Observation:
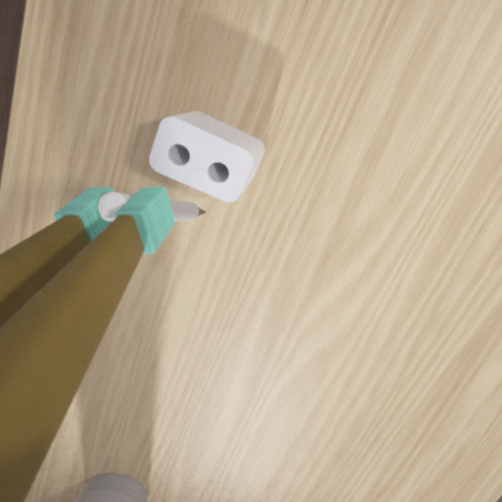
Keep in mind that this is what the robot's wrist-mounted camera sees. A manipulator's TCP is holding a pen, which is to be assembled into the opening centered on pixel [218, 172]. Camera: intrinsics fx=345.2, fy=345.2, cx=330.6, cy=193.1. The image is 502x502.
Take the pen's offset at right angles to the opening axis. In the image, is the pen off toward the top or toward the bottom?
Bottom

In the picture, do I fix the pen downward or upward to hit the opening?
Fix it upward in the picture.

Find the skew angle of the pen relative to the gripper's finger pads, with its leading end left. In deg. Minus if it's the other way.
0

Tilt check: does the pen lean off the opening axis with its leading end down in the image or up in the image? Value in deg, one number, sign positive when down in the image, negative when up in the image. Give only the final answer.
+23

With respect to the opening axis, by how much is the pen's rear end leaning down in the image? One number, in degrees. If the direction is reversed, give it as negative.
-23

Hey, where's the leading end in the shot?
[205, 212]

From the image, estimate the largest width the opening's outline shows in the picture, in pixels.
22

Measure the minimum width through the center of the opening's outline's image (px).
20

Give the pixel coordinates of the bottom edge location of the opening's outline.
[219, 182]

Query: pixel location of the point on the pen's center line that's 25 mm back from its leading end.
[187, 211]

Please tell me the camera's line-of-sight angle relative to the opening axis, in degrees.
23

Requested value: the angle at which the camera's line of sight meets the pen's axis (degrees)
20

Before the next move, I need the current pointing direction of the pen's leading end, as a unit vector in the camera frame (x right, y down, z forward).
[0.01, 0.08, 1.00]

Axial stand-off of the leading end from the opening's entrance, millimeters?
25.4 mm

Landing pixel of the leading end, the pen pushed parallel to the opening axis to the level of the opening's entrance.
[218, 198]

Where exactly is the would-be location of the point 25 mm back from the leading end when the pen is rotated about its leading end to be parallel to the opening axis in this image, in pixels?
[188, 229]
